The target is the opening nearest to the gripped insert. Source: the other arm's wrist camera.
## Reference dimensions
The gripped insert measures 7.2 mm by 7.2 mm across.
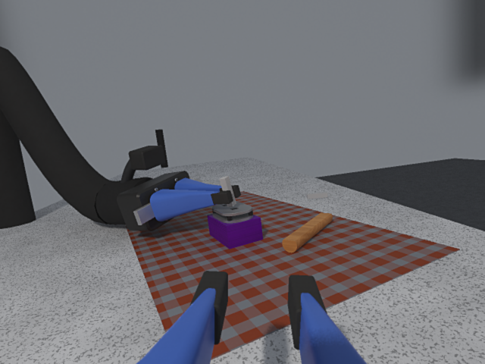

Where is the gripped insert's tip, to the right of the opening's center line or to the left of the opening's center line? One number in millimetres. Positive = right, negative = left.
-2.1

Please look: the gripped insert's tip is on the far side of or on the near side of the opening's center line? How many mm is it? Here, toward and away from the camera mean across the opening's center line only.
Can't tell exactly from this view: probably between 6.0 mm to the near side and 13.0 mm to the far side. A closer look or another angle would help.

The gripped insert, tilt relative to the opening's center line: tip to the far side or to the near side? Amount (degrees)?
Can't tell exactly from this view: probably between 19° to the near side and 15° to the far side. A closer look or another angle would help.

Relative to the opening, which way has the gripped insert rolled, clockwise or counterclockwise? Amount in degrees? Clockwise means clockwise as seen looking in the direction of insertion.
Hard to tell from this view: probably between 11° clockwise and 58° counterclockwise. I'd look again from closer, or from another side.

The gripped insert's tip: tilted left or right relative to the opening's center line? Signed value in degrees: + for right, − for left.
9
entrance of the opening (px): [234, 208]
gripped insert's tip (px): [231, 205]
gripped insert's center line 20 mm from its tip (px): [226, 187]
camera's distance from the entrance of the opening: 32.1 cm
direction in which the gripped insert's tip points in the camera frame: [0.26, 0.94, 0.24]
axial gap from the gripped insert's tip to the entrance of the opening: 3.9 mm
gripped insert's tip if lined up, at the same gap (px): [233, 205]
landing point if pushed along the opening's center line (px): [232, 208]
